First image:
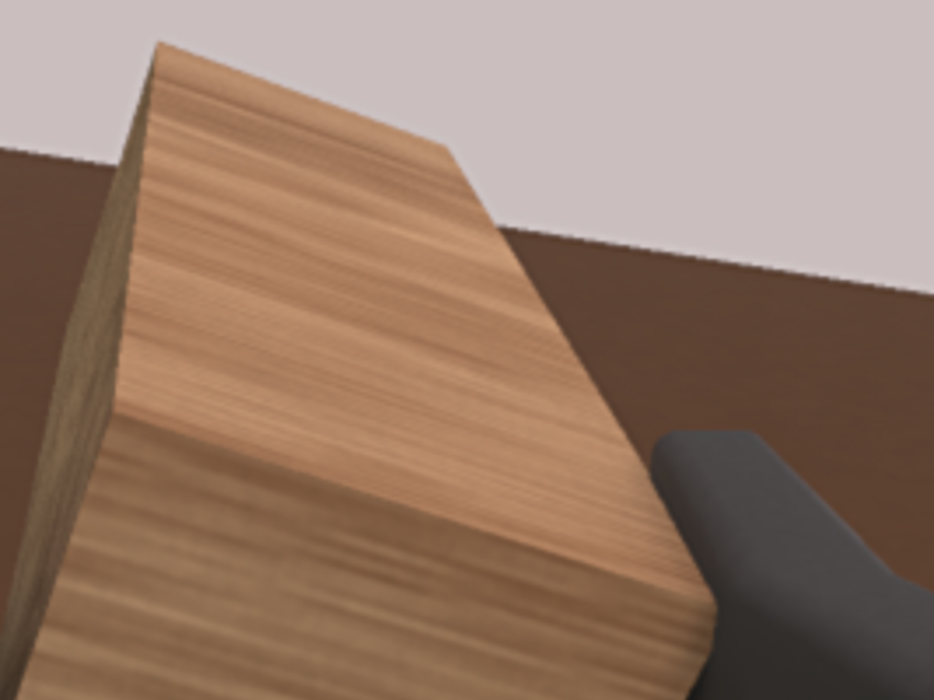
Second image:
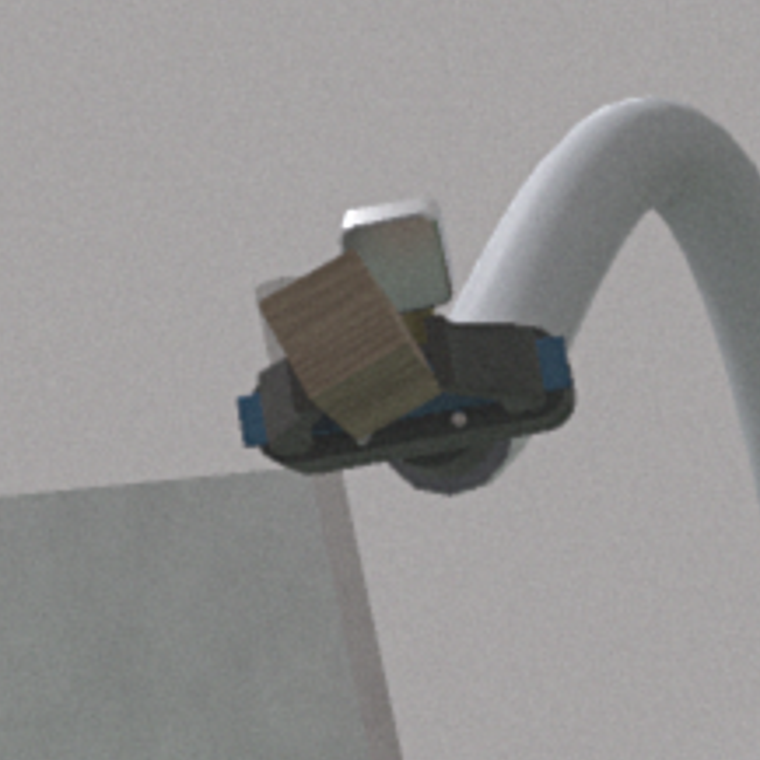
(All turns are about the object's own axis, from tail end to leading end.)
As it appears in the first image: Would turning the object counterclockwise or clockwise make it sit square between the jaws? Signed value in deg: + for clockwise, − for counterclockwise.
-20

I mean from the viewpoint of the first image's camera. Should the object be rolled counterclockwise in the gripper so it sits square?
Yes

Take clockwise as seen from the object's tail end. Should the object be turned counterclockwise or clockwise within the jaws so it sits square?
Counterclockwise
